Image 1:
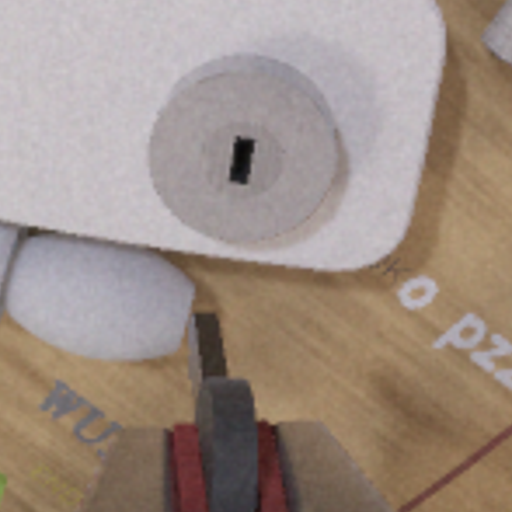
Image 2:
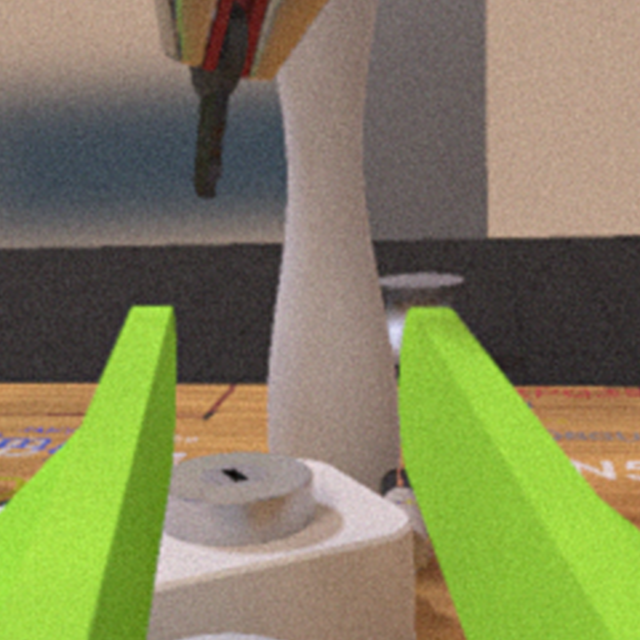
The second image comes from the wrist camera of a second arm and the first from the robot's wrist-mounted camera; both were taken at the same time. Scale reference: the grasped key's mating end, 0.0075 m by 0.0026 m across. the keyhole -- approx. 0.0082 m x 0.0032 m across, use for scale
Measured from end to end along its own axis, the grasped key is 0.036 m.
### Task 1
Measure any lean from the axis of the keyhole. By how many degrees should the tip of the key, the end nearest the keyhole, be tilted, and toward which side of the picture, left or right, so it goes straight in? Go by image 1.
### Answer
9.4° to the right
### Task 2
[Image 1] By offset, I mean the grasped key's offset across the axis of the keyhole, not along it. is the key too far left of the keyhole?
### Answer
yes
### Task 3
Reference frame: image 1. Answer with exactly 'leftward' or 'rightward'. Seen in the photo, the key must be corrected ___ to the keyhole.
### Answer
rightward
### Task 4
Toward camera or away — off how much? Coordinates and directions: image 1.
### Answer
2.6 mm toward the camera.
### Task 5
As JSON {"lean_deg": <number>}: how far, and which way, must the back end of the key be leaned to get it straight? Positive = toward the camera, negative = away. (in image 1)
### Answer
{"lean_deg": -3.6}
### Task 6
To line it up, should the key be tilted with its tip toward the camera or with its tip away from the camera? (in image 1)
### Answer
Tilt it 3.6° with its tip toward the camera.
